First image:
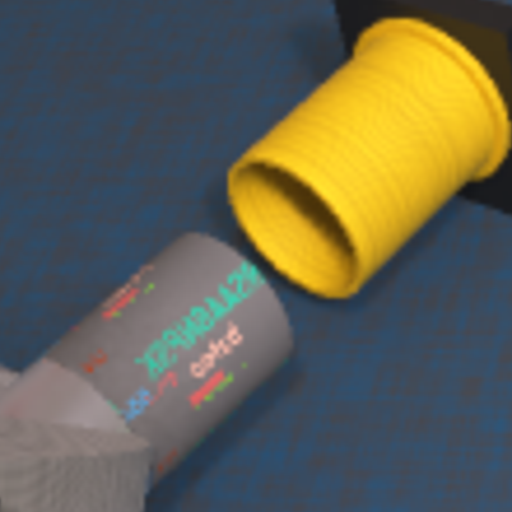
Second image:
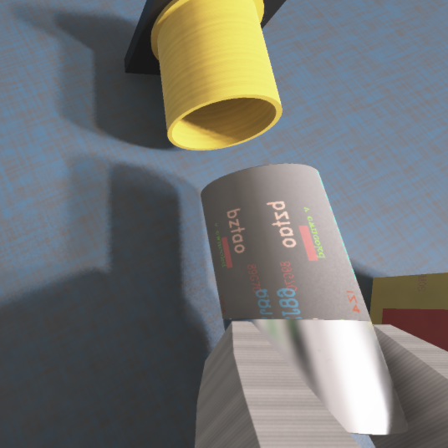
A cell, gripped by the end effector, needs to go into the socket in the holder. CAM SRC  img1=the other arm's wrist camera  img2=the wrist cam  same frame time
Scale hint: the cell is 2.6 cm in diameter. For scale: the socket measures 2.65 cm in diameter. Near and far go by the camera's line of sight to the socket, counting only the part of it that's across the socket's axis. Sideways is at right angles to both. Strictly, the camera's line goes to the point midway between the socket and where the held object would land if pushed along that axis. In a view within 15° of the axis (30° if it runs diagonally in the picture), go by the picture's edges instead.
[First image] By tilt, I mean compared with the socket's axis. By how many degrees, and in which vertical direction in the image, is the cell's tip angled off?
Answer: 2.5° down
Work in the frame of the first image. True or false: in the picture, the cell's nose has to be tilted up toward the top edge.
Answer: True
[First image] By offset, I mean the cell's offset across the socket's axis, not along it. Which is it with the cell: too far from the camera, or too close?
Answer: Too close to the camera, 5.0 mm.
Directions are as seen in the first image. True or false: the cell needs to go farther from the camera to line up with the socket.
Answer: True
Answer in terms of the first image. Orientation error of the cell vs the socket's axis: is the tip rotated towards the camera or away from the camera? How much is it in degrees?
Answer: Away, 2.5°
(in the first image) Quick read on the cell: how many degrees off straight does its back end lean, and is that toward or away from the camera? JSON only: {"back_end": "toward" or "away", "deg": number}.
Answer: {"back_end": "toward", "deg": 2.5}
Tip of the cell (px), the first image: [231, 300]
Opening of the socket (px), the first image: [293, 228]
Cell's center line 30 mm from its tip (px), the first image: [100, 419]
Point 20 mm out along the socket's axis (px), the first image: [214, 306]
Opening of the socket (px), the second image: [220, 126]
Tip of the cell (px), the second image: [254, 186]
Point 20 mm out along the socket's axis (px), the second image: [232, 191]
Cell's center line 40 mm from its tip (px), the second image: [298, 358]
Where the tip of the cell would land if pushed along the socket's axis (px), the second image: [241, 122]
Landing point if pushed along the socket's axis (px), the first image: [310, 224]
